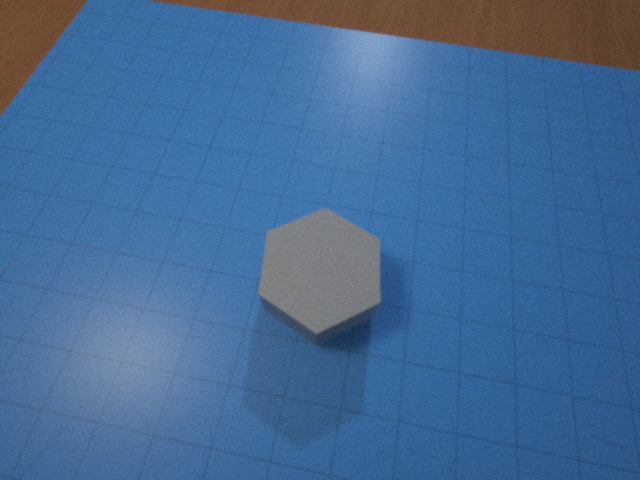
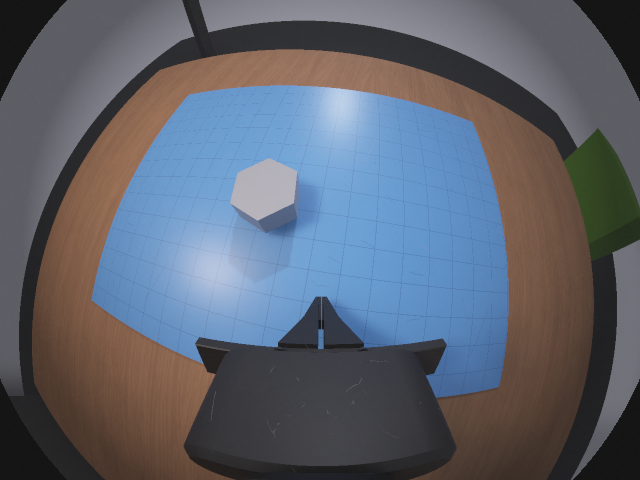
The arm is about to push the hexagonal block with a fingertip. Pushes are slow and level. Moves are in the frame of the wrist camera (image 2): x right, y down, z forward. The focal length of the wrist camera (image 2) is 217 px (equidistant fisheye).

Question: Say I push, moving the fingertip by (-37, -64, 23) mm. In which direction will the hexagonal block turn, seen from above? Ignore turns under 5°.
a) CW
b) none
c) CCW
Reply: b

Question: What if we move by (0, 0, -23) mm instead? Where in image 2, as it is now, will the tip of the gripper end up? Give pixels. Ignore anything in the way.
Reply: (321, 311)

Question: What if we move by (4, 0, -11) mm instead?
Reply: (328, 305)
